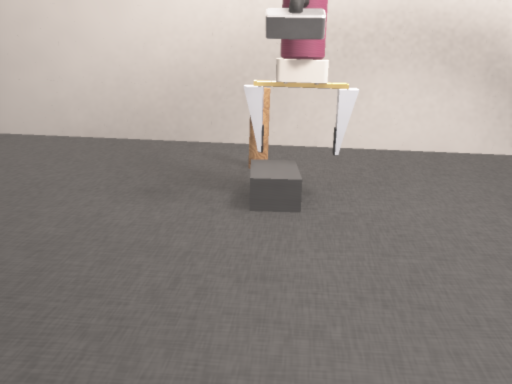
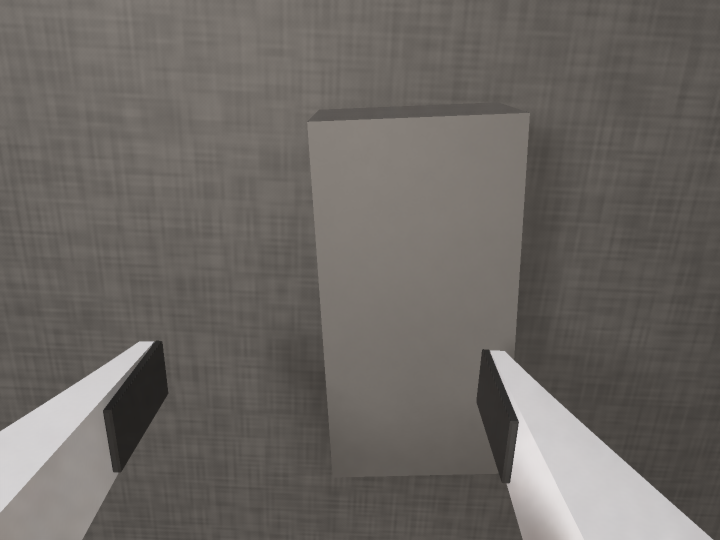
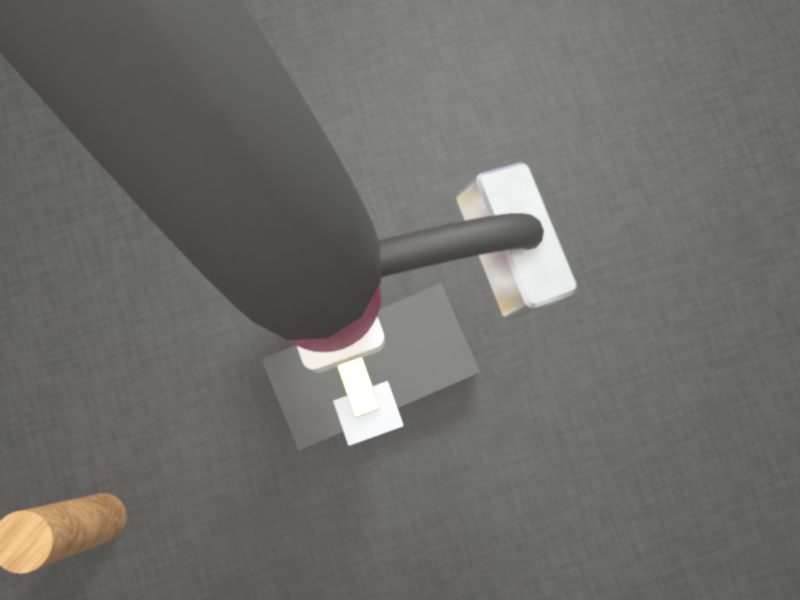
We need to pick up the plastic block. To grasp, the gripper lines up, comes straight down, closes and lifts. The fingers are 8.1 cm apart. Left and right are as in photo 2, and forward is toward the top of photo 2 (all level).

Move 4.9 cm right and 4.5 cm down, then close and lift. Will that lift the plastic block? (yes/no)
no

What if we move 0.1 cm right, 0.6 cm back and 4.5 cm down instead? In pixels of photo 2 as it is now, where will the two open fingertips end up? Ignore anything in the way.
(216, 315) and (455, 321)

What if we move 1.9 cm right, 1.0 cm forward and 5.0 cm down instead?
(269, 263) and (510, 269)

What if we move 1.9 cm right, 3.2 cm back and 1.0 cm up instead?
(239, 496) and (549, 505)

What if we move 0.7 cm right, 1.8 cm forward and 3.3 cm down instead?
(219, 258) and (486, 265)

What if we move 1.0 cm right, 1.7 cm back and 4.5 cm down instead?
(244, 343) and (479, 350)

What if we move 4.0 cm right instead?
(320, 368) and (635, 376)
